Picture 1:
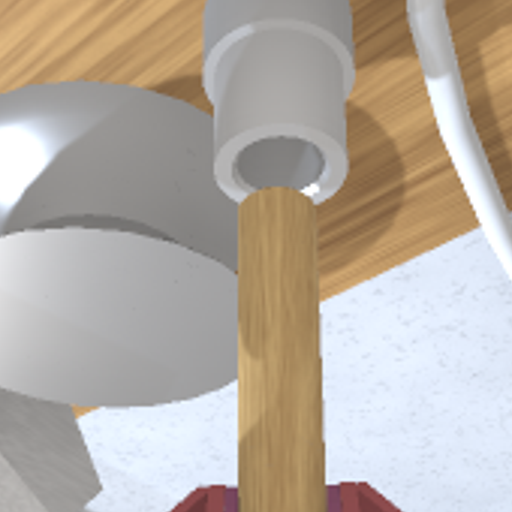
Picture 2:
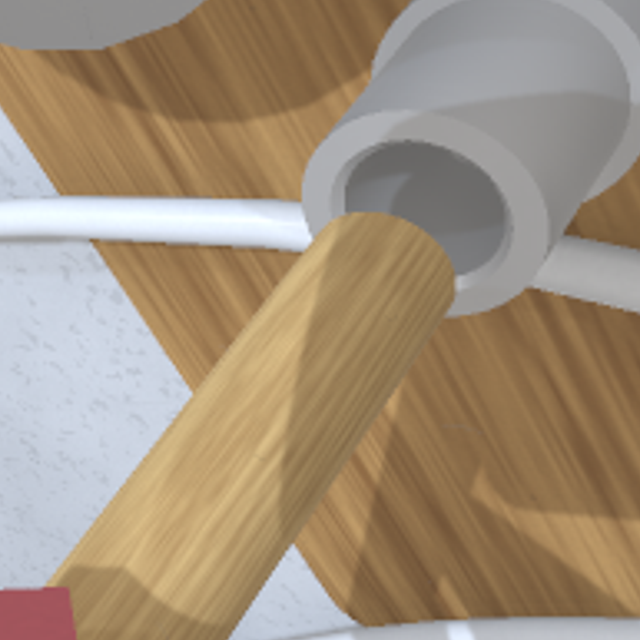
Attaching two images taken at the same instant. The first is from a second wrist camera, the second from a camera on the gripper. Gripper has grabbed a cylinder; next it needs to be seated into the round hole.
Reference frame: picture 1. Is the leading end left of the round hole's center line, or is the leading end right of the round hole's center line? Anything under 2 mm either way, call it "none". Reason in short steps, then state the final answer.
Leading end at (276, 207), round hole at (280, 170)
Gap along the axis ≈ 7.8 mm
Pushed straight in, it lands at (276, 168)
Its miss has a component of 4.9 px left
Scale that way ≈ 5.96 px/mm
Offset = 4.9 / 5.96 = 0.8 mm
Answer: none
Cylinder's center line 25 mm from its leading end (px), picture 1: (279, 341)
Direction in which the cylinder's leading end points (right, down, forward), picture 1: [-0.01, -0.94, 0.35]
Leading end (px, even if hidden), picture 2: (385, 266)
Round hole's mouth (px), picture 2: (417, 219)
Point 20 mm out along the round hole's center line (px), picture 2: (314, 360)
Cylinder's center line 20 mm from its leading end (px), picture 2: (276, 417)
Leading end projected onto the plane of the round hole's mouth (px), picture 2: (423, 214)
